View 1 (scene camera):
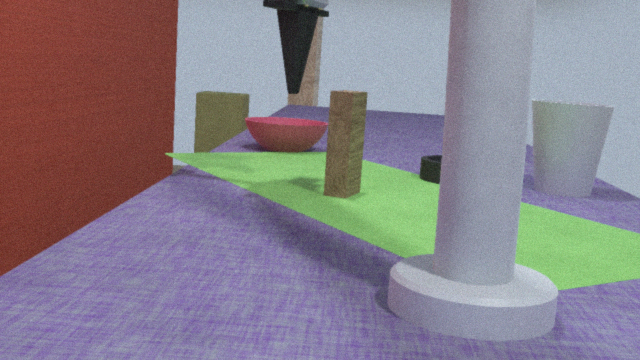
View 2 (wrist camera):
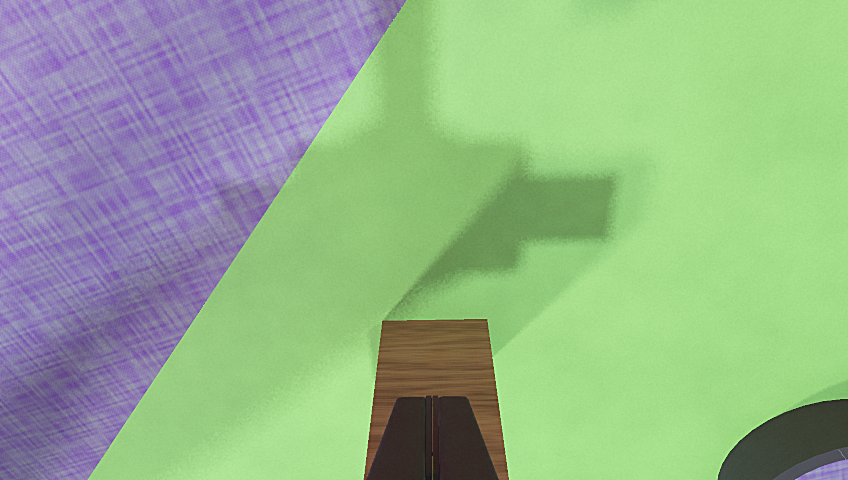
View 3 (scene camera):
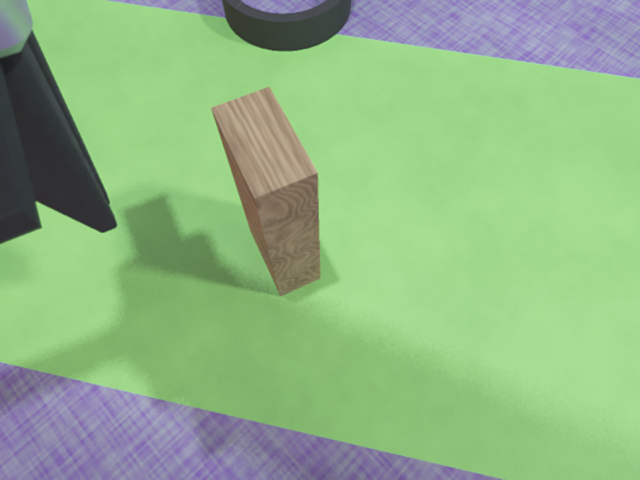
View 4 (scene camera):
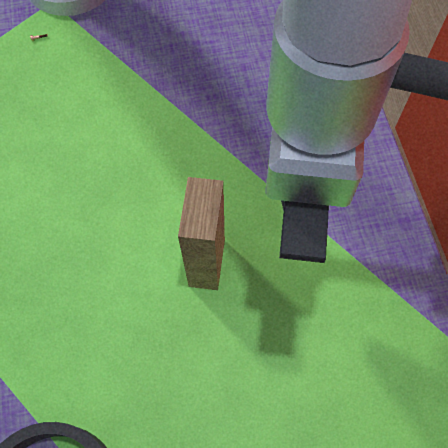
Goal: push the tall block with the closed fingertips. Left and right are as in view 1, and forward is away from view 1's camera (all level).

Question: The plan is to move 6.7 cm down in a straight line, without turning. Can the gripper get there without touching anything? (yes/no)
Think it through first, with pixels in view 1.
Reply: Path of the gripper's tip: (293, 93) to (289, 160)
Height above the table: 9.4 cm to 2.7 cm
Nothing is in the way.
Answer: yes
